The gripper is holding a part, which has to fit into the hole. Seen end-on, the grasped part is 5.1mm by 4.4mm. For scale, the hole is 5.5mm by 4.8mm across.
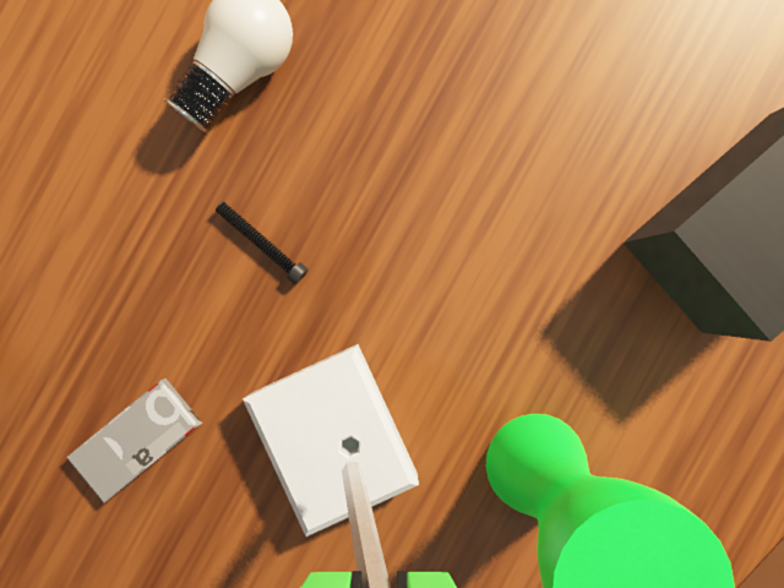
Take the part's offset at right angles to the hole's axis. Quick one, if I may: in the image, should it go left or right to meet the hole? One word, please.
left
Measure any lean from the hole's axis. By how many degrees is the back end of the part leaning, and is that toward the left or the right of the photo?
7.8°, toward the right.
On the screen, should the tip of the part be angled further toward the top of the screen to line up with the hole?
No
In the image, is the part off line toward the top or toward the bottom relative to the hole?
Toward the bottom
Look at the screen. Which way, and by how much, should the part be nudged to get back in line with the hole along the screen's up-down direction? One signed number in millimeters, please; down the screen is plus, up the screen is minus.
-1.1 mm
